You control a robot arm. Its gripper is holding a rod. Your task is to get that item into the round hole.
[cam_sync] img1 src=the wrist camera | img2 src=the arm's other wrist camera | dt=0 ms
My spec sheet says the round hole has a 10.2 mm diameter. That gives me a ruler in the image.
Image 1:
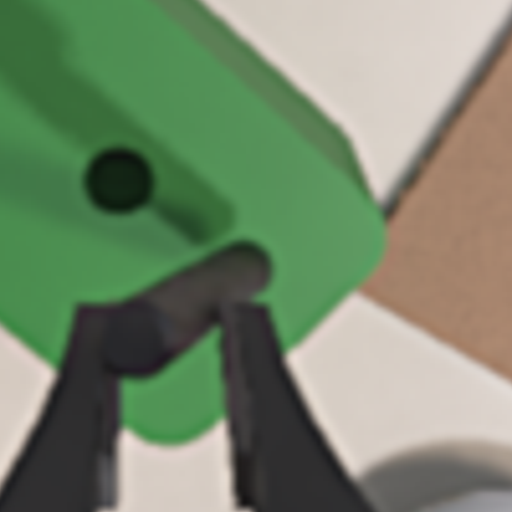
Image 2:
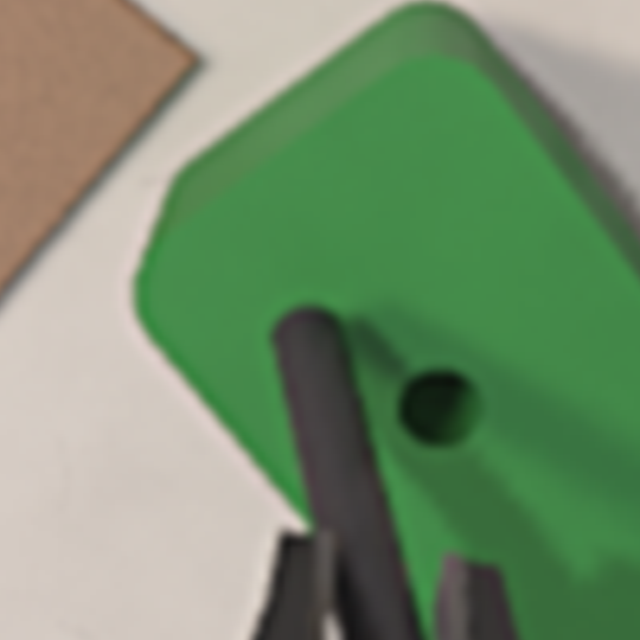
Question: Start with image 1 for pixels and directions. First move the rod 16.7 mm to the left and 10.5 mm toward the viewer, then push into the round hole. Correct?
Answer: Not yet. Swing the rod's rear end 12° to the right and 15° away from the viewer, pivoting on its tip. Then make that move, and slide it straight in.
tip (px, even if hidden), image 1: [245, 268]
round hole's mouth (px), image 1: [118, 181]
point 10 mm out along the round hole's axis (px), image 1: [117, 204]
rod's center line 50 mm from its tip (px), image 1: [168, 318]
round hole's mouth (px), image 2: [439, 408]
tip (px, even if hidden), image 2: [306, 329]
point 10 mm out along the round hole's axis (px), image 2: [441, 440]
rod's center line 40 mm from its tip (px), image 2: [364, 567]
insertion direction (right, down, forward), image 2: [0.00, -0.43, 0.90]
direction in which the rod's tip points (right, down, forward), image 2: [-0.17, -0.66, 0.73]
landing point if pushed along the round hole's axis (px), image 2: [308, 305]
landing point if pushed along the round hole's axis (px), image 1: [242, 247]
